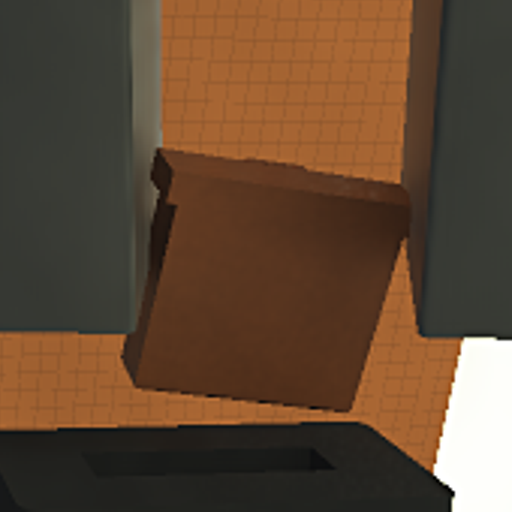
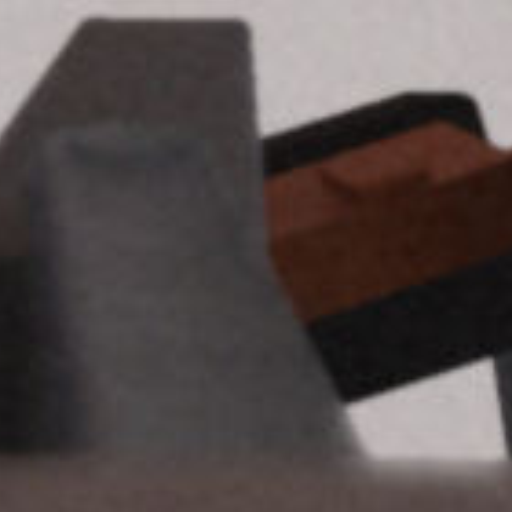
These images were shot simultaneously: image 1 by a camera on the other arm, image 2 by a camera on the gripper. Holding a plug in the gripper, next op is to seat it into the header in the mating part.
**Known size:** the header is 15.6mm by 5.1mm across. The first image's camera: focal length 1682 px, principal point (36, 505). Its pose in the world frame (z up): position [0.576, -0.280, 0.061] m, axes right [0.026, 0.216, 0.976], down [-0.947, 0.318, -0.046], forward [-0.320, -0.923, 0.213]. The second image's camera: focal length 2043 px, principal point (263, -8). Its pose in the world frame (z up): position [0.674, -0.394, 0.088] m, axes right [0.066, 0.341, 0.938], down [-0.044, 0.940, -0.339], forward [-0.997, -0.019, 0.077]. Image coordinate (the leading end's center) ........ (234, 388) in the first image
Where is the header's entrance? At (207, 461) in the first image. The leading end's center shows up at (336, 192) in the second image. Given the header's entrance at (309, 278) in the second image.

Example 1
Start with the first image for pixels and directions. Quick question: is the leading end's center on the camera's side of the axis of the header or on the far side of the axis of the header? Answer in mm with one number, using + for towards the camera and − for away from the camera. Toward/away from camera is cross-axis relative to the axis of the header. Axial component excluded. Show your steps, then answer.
Leading end at (234, 388), header at (207, 461)
Gap along the axis ≈ 3.5 mm
Pushed straight in, it lands at (231, 438)
Its miss has a component of 24.2 px away from the camera
Scale that way ≈ 4.33 px/mm
Offset = 24.2 / 4.33 = 5.6 mm
Answer: -5.6
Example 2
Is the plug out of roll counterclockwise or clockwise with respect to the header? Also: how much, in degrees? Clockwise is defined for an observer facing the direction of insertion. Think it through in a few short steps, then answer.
Across its leading end, its midline runs from (126, 375) to (339, 401)
Matched to the header, that would run from (126, 376) to (339, 400)
So it's rolled about 0°
Answer: 0 degrees
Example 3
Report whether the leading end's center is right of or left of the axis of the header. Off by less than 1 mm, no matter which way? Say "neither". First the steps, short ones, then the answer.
Leading end at (234, 388), header at (207, 461)
Gap along the axis ≈ 3.5 mm
Pushed straight in, it lands at (231, 438)
Its miss has a component of 21.9 px right
Scale that way ≈ 15.34 px/mm
Offset = 21.9 / 15.34 = 1.4 mm
Answer: Right
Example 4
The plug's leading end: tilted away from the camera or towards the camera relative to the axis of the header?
Away
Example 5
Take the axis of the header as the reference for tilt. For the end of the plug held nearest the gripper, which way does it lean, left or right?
right
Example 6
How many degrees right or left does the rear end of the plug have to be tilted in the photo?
10° left.
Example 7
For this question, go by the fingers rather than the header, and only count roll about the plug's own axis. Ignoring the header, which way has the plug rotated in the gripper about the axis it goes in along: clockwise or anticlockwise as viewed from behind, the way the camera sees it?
anticlockwise
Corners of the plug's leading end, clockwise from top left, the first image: (119, 361), (329, 387), (349, 415), (133, 390)
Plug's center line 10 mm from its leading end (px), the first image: (272, 246)
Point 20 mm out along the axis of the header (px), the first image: (227, 144)
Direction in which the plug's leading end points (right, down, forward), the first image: [-0.19, 0.87, 0.45]
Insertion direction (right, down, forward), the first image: [-0.03, 0.95, 0.32]
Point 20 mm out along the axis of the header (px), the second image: (342, 314)
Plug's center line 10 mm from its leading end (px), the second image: (385, 223)
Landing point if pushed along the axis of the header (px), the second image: (331, 189)
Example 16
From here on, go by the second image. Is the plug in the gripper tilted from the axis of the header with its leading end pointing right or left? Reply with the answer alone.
Left
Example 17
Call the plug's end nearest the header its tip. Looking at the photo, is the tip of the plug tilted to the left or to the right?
To the left.
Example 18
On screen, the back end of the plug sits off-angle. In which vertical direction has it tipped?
Down
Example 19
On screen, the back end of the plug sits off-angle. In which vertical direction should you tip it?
Up
